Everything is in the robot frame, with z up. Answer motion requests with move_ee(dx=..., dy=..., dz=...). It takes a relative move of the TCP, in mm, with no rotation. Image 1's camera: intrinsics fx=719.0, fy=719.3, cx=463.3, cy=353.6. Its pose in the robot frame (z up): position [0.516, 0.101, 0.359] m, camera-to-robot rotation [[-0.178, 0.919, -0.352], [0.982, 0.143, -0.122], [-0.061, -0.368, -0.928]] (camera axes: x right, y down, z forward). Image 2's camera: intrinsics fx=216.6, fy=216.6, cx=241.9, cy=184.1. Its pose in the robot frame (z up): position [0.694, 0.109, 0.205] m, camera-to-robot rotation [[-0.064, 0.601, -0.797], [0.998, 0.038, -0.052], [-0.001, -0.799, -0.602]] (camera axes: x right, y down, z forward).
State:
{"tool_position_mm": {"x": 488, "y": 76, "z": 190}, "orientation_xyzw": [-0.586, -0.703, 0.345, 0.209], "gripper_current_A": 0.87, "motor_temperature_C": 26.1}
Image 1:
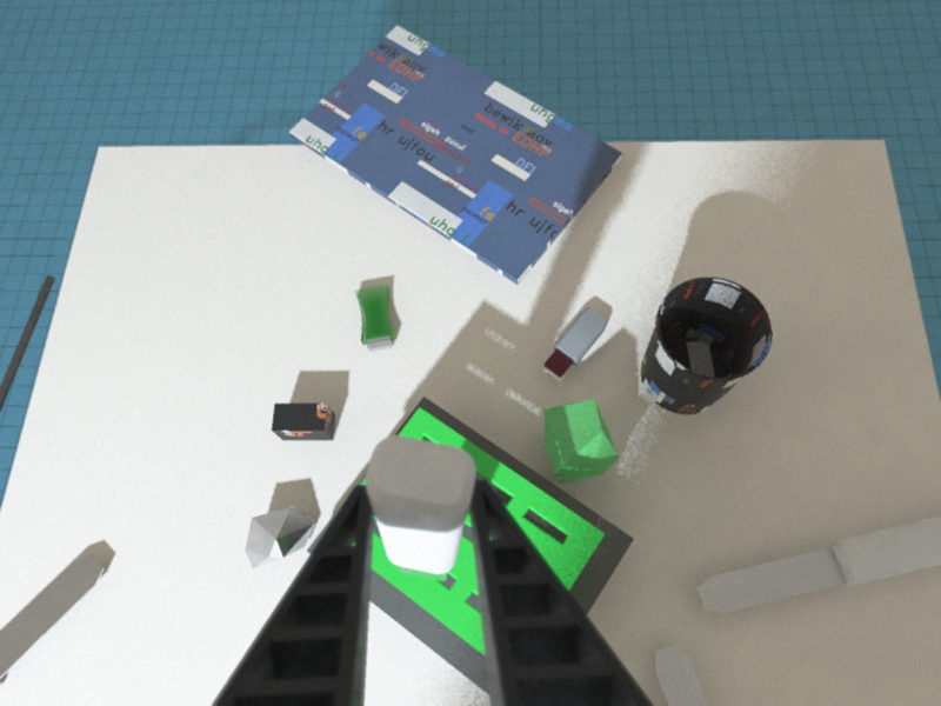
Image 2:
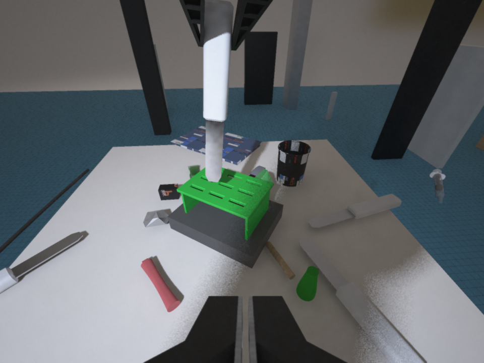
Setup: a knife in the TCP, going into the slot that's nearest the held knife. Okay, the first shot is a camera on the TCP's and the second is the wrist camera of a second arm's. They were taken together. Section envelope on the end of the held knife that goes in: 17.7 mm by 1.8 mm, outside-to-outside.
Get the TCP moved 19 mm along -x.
move_ee(dx=-19, dy=0, dz=0)

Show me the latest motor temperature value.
26.1 C
